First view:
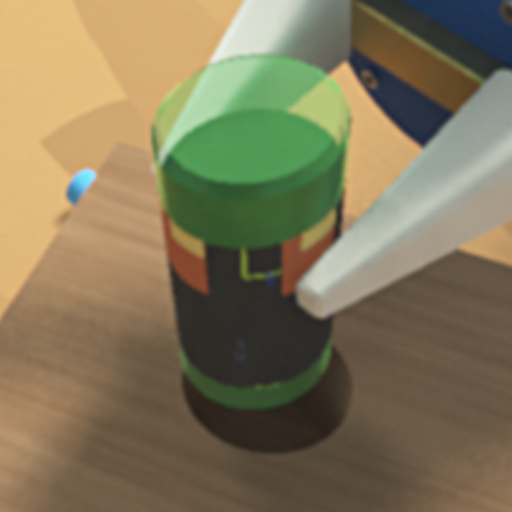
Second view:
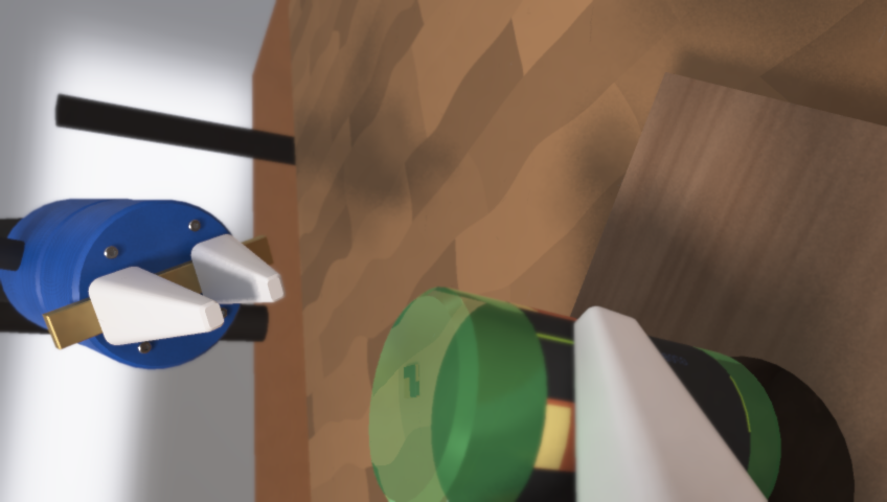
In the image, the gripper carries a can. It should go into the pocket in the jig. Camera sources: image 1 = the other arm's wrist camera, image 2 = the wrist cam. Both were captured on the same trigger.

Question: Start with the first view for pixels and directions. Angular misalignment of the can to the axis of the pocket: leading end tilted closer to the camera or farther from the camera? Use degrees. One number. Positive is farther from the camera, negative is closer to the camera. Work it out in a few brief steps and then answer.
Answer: Leading end at [254, 351]
50 mm back along its center line: [251, 200]
If it were straight, that would be at [285, 191]
The difference has a component of 12.1 px closer to the camera
At about 3.49 px/mm, that's 12.1 / 3.49 = 3.5 mm
Its back end leans asin(3.5 / 50) = 4° that way, so its leading end points farther from the camera
Final answer: 4

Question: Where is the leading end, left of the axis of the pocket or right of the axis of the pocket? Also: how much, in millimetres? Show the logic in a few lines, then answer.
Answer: Leading end at [254, 351], pocket at [267, 382]
Gap along the axis ≈ 13.4 mm
Pushed straight in, it lands at [248, 384]
Its miss has a component of 17.8 px left
Scale that way ≈ 3.81 px/mm
Offset = 17.8 / 3.81 = 4.7 mm
Final answer: left, 4.7 mm

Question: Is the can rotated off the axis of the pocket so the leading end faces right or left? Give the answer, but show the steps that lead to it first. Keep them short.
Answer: Leading end at [254, 351]
50 mm back along its center line: [251, 200]
If it were straight, that would be at [285, 191]
The difference has a component of 31.6 px left
At about 4.91 px/mm, that's 31.6 / 4.91 = 6.4 mm
Its back end leans asin(6.4 / 50) = 7° that way, so its leading end points right
Final answer: right

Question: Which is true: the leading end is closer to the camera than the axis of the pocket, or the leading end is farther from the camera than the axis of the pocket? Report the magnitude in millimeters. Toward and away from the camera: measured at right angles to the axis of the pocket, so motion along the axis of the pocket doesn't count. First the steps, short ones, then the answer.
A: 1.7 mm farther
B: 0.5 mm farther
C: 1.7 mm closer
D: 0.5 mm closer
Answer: The first view: leading end at [254, 351], pocket at [267, 382]
The second view: leading end at [704, 438], pocket at [746, 458]
Let g be the gap along the axis, d the offset away from the first view's camera, and s the offset to the right in the first view
s ≈ -4.7 mm
In the first view it looks 7.0 mm out along the axis: 0.62 g + 0.78 d + 0.01 s = 7.0
In the second view it looks 7.0 mm out along the axis: 0.59 g - 0.66 d + 0.45 s = 7.0
Solving: g = 13.5 mm, d = -1.7 mm
Final answer: C
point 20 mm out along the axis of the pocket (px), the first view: [278, 331]
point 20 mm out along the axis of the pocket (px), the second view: [684, 465]
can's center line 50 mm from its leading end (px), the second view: [511, 409]
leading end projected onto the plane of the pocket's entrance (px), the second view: [745, 435]
